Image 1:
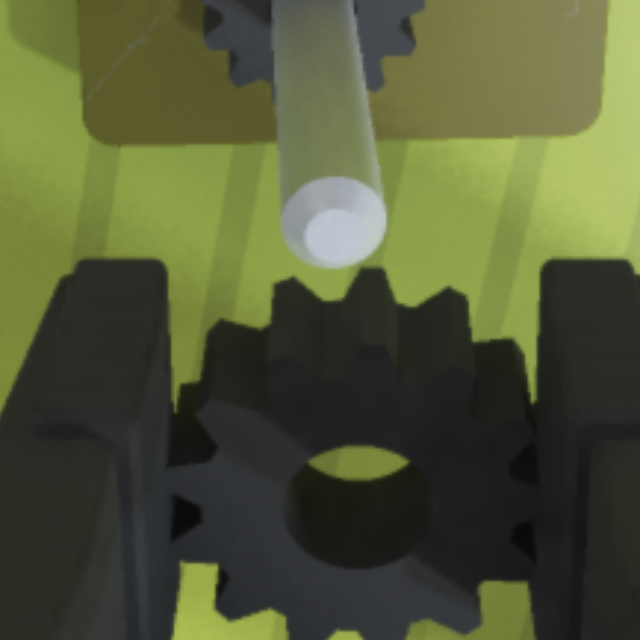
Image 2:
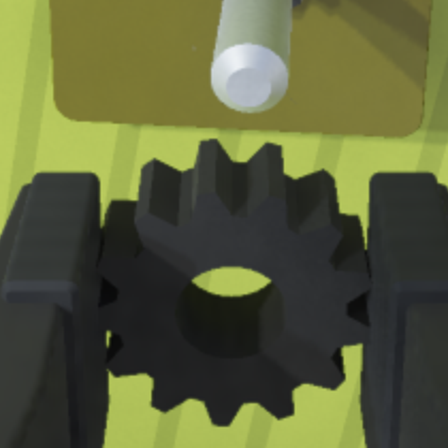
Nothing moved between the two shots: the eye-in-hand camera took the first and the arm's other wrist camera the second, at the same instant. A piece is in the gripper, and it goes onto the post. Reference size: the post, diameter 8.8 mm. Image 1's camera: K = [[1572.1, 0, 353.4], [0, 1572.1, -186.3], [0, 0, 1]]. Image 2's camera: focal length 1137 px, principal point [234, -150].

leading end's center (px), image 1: [358, 422]
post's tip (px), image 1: [335, 235]
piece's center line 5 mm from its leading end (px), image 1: [358, 476]
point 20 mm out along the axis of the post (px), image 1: [351, 398]
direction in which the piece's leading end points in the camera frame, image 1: [0.00, -0.32, 0.95]
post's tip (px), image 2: [248, 87]
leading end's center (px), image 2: [231, 253]
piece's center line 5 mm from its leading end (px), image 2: [231, 291]
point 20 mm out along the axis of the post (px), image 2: [236, 197]
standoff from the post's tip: 25.1 mm
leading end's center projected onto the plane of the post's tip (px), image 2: [247, 105]
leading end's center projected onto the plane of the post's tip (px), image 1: [336, 212]
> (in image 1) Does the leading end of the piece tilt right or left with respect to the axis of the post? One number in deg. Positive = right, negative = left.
4
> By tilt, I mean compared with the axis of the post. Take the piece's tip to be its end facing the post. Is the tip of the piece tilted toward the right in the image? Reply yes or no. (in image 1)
yes
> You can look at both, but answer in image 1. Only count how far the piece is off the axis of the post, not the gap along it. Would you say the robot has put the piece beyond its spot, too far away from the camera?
No
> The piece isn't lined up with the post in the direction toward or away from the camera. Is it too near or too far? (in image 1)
Too near
